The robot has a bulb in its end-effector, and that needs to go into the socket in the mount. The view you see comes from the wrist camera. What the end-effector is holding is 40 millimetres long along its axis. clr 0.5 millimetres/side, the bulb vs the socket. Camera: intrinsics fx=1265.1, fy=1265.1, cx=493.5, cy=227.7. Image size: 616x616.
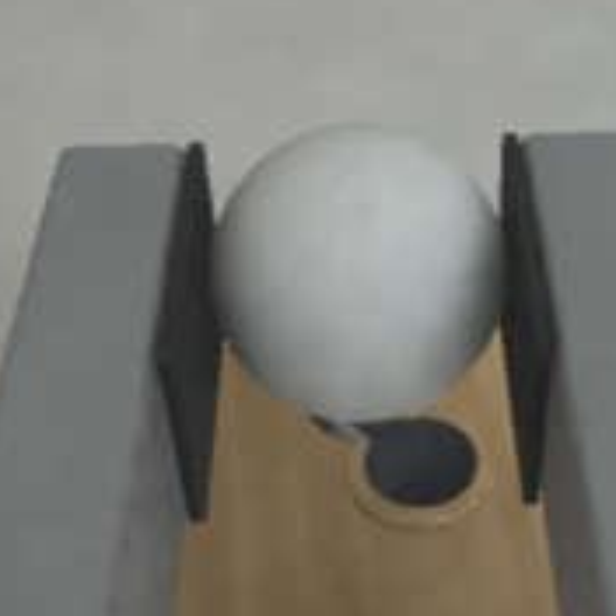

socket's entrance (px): (421, 461)
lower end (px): (358, 392)
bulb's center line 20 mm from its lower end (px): (359, 308)
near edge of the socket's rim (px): (423, 508)
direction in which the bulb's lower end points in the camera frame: [-0.10, 0.50, 0.86]
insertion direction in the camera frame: [-0.03, 0.76, 0.65]
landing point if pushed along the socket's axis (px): (362, 465)

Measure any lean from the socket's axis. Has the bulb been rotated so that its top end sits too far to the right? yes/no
yes

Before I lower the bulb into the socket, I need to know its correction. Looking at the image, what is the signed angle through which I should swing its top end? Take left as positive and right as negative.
2°

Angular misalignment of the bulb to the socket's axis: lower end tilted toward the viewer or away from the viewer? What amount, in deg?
19° away
